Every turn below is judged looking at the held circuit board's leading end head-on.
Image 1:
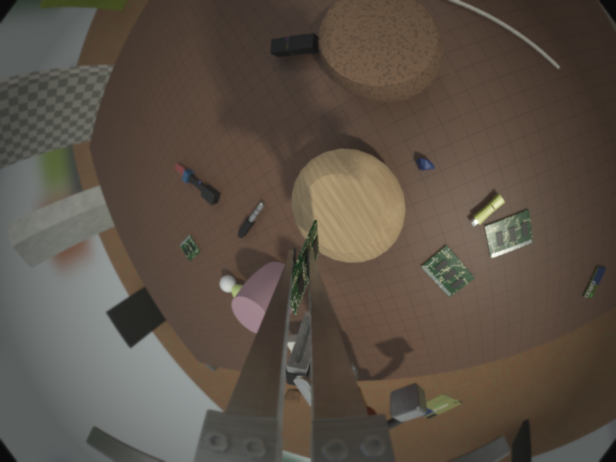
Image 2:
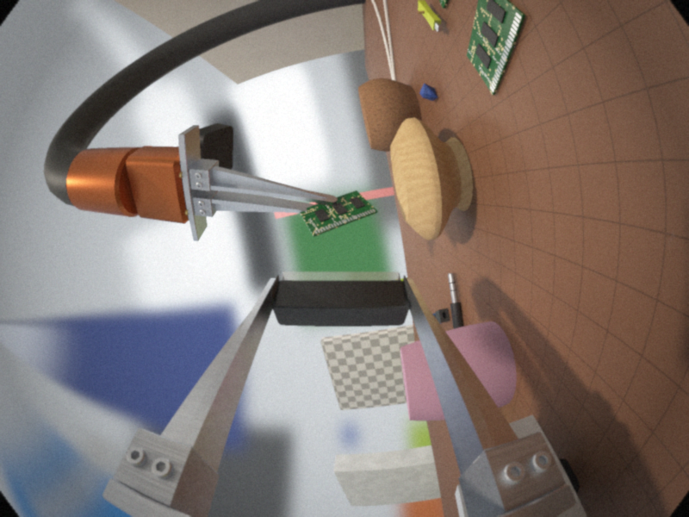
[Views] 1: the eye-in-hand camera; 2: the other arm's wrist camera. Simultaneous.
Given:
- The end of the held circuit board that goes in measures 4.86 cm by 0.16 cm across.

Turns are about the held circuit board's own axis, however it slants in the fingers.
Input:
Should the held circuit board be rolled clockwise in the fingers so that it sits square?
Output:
yes
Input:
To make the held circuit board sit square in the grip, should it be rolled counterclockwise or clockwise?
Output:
clockwise
